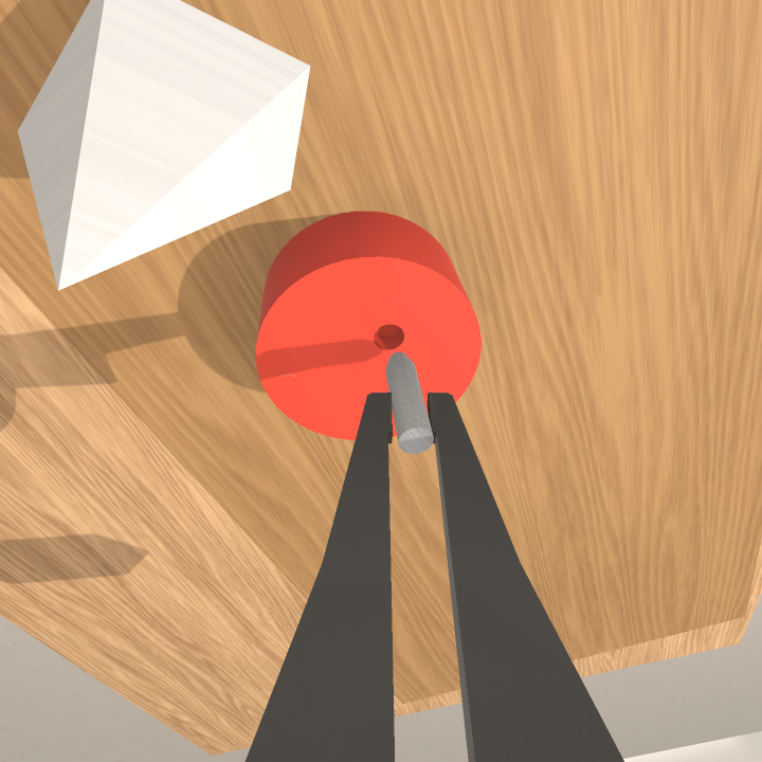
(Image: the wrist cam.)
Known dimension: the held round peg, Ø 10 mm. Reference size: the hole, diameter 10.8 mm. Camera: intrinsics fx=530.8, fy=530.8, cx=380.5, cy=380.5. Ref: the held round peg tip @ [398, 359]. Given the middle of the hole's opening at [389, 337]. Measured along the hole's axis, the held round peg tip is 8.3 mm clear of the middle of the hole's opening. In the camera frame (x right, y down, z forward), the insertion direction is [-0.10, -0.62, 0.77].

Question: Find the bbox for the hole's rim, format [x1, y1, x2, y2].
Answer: [373, 324, 404, 350]
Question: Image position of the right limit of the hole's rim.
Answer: [404, 334]
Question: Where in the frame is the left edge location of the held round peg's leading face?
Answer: [388, 361]
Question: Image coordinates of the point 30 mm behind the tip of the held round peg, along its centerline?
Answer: [411, 418]
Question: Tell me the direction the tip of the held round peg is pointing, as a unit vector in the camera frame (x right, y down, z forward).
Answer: [-0.10, -0.60, 0.79]
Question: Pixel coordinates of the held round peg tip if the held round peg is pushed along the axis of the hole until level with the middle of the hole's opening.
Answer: [395, 345]
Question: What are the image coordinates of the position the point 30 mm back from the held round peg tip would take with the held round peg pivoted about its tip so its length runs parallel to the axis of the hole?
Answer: [411, 420]
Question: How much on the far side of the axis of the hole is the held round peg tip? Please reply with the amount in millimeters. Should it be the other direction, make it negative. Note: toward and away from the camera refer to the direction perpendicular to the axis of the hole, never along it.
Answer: 4.1
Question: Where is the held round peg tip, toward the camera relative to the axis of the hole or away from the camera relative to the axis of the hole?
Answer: away
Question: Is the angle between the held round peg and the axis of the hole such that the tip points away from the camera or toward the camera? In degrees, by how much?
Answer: away, 2 deg
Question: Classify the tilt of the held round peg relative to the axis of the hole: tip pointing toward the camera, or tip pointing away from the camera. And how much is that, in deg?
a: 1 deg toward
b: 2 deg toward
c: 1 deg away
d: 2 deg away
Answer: d
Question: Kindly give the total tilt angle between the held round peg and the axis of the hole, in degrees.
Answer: 2 deg
